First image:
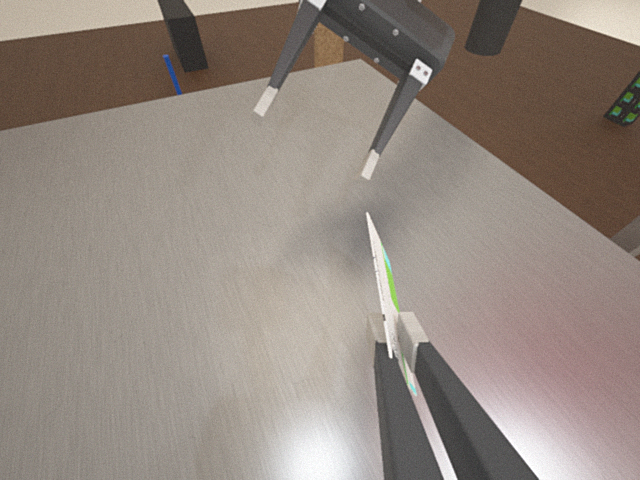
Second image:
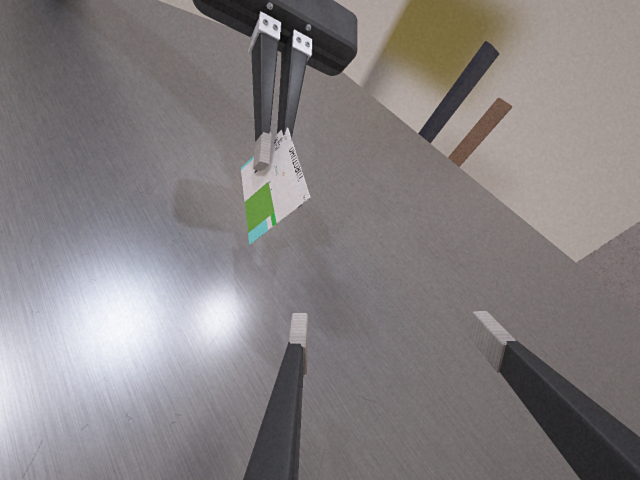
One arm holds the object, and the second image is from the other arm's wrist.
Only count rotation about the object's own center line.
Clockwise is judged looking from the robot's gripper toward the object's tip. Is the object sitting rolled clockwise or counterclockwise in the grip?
Counterclockwise
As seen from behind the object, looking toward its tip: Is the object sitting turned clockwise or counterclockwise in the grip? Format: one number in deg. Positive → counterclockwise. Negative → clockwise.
24
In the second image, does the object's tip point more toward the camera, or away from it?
Toward
